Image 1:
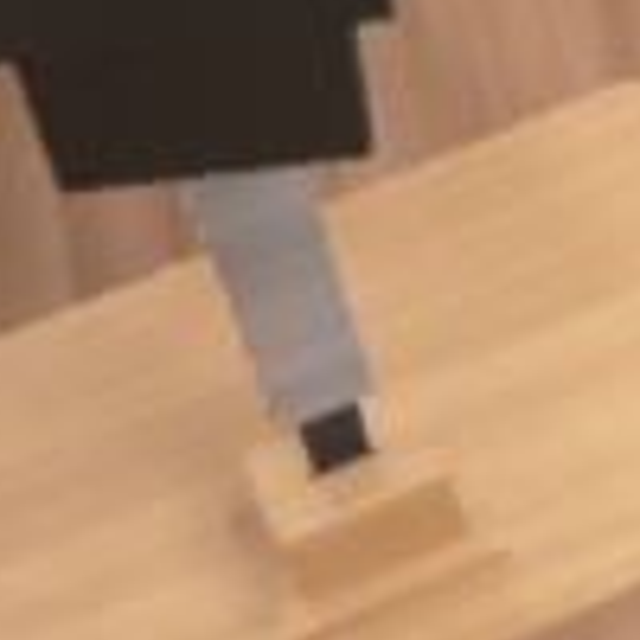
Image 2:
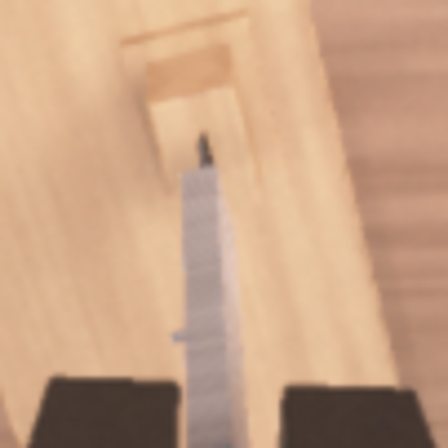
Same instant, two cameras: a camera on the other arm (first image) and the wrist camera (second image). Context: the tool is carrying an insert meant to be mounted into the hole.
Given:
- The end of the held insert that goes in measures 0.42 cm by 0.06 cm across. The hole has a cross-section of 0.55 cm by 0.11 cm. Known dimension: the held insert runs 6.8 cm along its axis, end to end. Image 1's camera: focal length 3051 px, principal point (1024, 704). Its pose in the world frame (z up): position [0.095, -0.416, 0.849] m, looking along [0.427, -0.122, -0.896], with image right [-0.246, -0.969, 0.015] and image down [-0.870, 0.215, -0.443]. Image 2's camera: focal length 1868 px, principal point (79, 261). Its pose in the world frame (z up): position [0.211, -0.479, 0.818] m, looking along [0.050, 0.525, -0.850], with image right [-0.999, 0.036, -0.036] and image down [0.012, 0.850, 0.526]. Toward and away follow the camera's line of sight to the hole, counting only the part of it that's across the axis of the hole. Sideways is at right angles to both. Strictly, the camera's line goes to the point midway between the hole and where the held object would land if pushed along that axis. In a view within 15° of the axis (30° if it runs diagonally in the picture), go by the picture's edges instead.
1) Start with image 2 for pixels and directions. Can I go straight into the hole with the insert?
Yes. It's lined up and straight, so push it straight in.
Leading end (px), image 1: (341, 458)
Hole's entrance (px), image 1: (341, 460)
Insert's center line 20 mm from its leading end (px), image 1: (282, 289)
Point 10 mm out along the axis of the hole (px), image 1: (311, 380)
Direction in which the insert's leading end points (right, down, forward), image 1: [-0.02, 0.44, 0.90]
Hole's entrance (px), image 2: (206, 157)
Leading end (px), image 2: (205, 157)
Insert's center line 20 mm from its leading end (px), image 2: (211, 277)
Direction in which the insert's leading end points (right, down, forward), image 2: [0.03, -0.52, 0.85]
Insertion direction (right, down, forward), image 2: [0.04, -0.53, 0.85]
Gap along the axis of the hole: 0 mm
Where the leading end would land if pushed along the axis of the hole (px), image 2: (205, 156)
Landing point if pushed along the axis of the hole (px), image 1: (342, 460)
